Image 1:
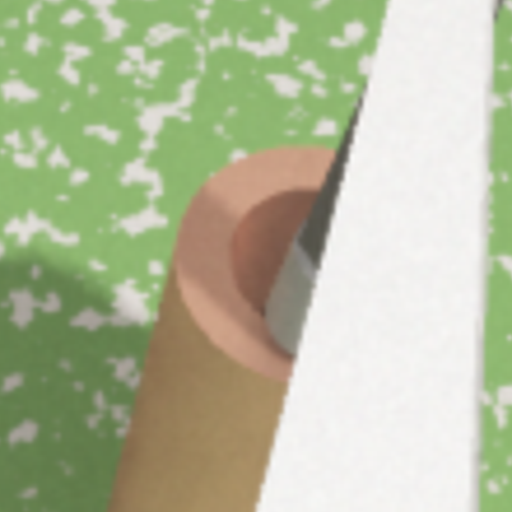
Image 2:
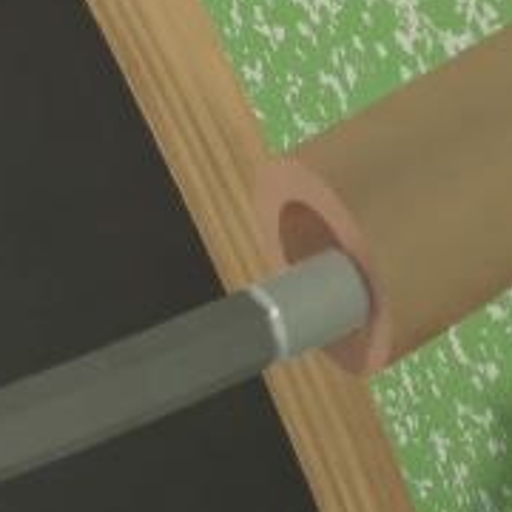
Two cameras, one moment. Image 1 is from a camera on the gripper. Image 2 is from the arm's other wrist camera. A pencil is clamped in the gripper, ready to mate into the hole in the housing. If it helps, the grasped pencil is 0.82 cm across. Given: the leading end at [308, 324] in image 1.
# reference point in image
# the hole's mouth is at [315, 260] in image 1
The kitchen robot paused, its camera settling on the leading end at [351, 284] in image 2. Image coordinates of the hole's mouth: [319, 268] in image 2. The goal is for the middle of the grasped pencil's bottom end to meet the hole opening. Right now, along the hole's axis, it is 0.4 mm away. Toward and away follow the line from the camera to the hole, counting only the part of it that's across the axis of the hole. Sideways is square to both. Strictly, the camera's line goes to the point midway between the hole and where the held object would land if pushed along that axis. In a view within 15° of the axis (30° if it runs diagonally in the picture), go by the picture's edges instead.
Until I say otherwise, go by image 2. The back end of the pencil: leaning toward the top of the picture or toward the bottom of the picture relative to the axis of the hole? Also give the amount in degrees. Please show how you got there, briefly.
Leading end at [351, 284]
30 mm back along its center line: [73, 406]
If it were straight, that would be at [79, 429]
The difference has a component of 22.7 px toward the top of the picture
At about 10.83 px/mm, that's 22.7 / 10.83 = 2.1 mm
Its back end leans asin(2.1 / 30) = 4° that way, so its leading end points toward the bottom of the picture
Answer: up, 4 degrees

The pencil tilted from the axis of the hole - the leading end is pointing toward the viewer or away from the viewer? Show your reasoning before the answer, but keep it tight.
Leading end at [351, 284]
30 mm back along its center line: [73, 406]
If it were straight, that would be at [79, 429]
The difference has a component of 2.7 px toward the viewer
At about 2.04 px/mm, that's 2.7 / 2.04 = 1.3 mm
Its back end leans asin(1.3 / 30) = 2° that way, so its leading end points away from the viewer
Answer: away

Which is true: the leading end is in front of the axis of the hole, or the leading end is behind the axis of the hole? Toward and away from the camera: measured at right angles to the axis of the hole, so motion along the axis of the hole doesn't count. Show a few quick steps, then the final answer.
Image 2: leading end at [351, 284], hole at [319, 268]
Image 1: leading end at [308, 324], hole at [315, 260]
Let g be the gap along the axis, d the offset away from image 2's camera, and s the offset downward in image 2
s ≈ 3.0 mm
In image 2 it looks -2.1 mm out along the axis: 0.92 g + 0.4 d = -2.1
In image 1 it looks 1.0 mm across the axis (right is positive): -0.56 d - 0.83 s = 1.0
Solving: g = 0.4 mm, d = -6.2 mm
Answer: in front
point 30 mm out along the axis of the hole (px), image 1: [387, 23]
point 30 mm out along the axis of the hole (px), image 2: [59, 403]
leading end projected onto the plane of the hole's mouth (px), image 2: [354, 282]
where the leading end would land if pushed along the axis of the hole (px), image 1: [307, 327]
